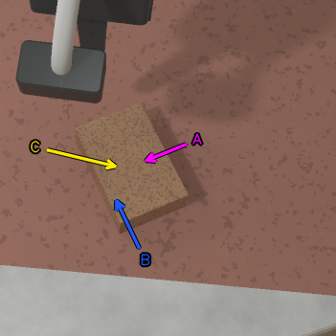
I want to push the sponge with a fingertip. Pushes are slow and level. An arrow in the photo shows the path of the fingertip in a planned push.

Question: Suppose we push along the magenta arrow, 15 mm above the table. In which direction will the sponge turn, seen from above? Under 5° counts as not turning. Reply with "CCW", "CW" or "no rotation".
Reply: no rotation
